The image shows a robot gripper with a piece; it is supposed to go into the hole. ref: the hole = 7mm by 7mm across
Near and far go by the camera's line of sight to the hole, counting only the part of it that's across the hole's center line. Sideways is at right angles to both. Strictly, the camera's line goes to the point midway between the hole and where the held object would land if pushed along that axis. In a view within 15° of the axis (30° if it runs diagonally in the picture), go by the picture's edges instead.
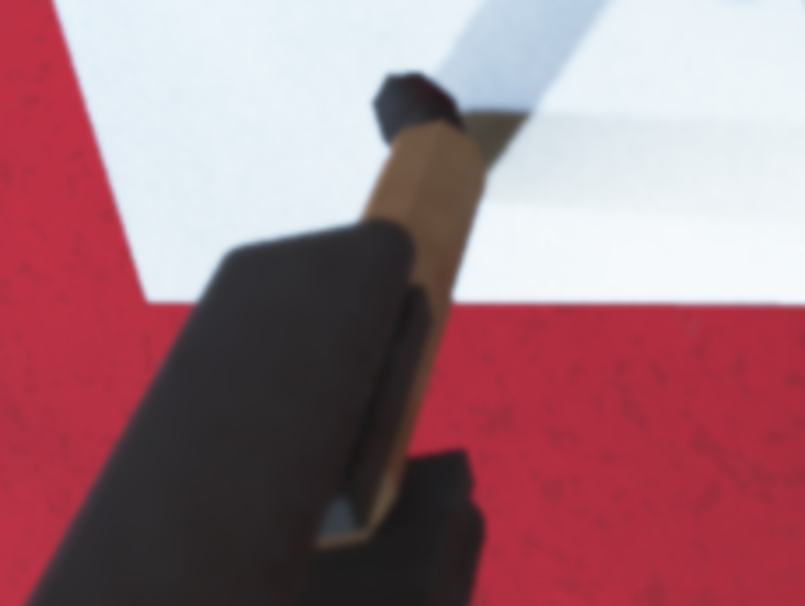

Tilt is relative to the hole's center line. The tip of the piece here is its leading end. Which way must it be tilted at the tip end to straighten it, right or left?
right

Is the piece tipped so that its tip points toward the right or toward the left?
Its tip points toward the left.

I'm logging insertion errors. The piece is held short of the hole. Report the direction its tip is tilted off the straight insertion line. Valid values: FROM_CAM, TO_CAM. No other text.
FROM_CAM

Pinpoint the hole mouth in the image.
(418, 121)

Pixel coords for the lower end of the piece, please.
(434, 172)

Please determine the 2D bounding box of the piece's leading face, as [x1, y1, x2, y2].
[382, 122, 487, 222]

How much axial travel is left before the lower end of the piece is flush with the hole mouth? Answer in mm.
2.4 mm

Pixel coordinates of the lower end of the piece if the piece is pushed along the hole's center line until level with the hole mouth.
(453, 153)
